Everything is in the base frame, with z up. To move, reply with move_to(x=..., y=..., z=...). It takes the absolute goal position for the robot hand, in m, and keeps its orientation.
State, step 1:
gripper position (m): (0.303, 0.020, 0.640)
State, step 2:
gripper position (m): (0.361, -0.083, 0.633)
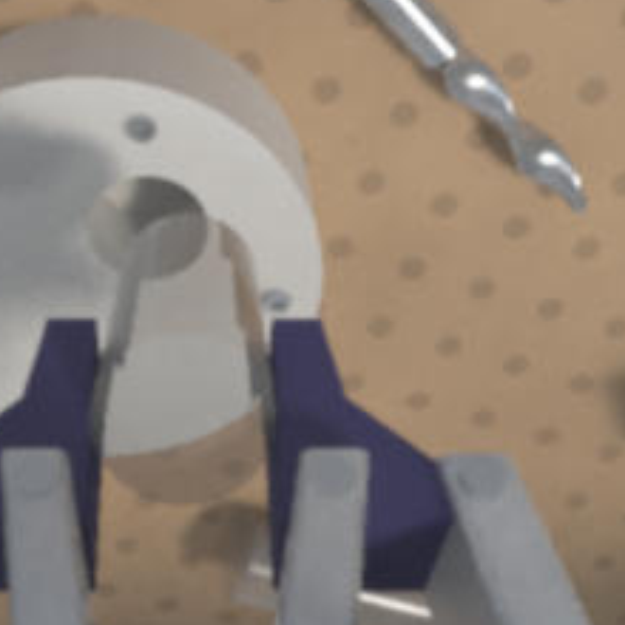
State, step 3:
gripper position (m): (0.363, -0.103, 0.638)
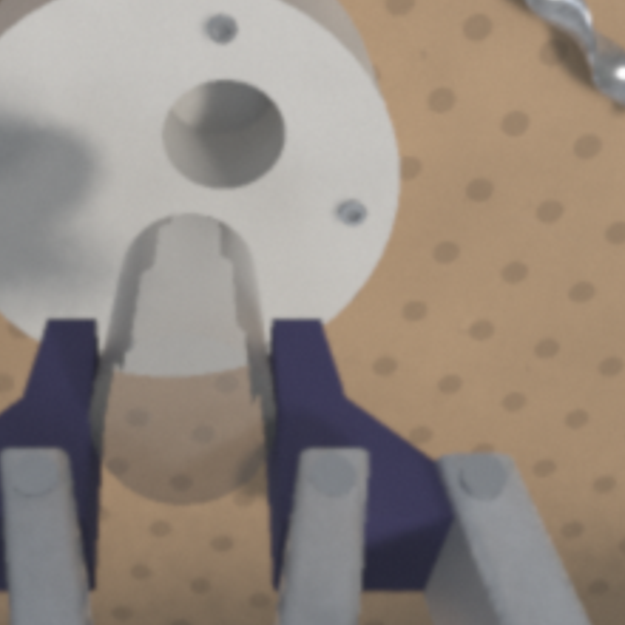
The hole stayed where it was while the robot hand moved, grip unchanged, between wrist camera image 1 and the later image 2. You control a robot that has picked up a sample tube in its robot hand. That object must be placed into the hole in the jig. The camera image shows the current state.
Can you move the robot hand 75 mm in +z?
move_to(x=0.363, y=-0.103, z=0.713)
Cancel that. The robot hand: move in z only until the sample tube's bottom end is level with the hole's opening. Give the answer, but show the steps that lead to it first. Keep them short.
Now at (0.363, -0.103, 0.638)
Move by (0.000, 0.000, -0.037)
x: 0.363 + 0.000 = 0.363
y: -0.103 + 0.000 = -0.103
z: 0.638 - 0.037 = 0.601
=> move_to(x=0.363, y=-0.103, z=0.601)
